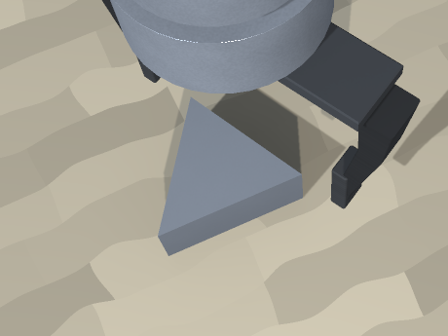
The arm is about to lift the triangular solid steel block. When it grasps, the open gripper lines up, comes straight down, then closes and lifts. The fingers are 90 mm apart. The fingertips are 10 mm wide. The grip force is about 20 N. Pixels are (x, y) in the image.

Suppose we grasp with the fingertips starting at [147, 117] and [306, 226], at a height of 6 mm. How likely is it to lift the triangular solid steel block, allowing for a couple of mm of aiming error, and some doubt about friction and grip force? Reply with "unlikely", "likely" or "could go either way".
could go either way
